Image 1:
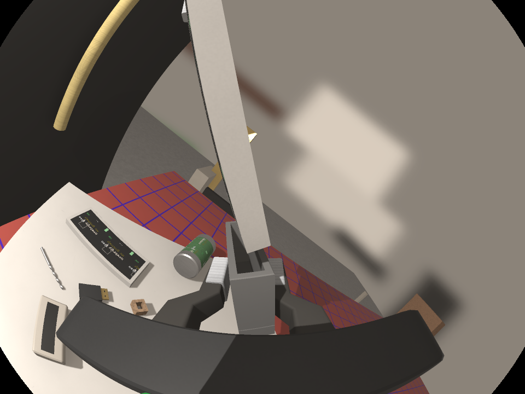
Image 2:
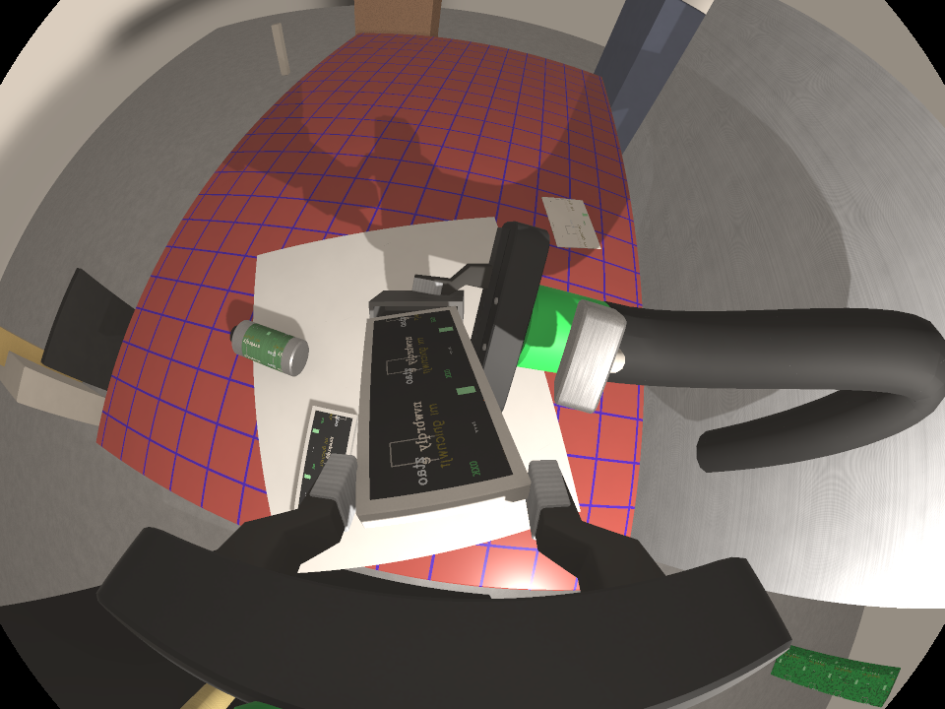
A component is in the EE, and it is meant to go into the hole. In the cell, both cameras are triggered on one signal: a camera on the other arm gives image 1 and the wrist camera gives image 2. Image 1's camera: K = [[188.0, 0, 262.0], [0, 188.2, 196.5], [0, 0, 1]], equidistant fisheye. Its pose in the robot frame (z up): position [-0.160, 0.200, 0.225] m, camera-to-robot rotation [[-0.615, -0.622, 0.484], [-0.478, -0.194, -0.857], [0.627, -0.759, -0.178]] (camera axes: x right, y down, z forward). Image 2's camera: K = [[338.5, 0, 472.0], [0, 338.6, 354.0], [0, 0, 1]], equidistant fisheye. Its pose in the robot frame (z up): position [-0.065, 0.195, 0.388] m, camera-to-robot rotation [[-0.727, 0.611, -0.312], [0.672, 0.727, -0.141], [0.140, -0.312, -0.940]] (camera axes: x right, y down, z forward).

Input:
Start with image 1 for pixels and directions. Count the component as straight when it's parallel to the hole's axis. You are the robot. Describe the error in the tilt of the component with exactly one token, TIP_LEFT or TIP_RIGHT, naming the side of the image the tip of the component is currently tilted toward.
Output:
TIP_RIGHT
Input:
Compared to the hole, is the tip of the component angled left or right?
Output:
Right.
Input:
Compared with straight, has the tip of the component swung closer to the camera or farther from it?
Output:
farther
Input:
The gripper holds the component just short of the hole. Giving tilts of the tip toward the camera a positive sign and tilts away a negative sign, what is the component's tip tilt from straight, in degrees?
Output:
-14°
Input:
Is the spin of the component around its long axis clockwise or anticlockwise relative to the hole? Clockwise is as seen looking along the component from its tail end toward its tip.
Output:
Anticlockwise
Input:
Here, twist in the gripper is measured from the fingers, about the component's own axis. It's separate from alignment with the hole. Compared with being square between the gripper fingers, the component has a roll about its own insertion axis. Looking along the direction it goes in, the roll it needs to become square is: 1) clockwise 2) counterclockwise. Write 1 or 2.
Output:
1
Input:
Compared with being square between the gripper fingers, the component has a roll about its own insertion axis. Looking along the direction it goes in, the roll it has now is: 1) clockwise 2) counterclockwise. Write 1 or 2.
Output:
2
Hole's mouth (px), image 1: (243, 240)
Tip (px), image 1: (243, 214)
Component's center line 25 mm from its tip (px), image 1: (230, 166)
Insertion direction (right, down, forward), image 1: [0.03, 0.97, 0.23]
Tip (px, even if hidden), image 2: (412, 318)
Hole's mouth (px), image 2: (414, 314)
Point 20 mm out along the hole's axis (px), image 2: (409, 322)
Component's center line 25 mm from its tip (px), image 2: (415, 338)
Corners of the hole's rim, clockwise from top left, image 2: (373, 306), (457, 306), (457, 322), (374, 322)
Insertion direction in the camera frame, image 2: [0.00, -0.37, 0.93]
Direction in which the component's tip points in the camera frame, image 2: [-0.22, -0.53, 0.82]
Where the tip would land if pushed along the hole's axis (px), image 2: (415, 312)
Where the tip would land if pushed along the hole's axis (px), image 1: (245, 241)
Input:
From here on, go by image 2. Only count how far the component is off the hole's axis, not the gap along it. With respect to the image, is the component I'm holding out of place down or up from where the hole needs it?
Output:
up
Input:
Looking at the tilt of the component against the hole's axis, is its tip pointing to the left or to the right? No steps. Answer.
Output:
Left
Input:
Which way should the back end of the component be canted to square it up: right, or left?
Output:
It should be canted left.
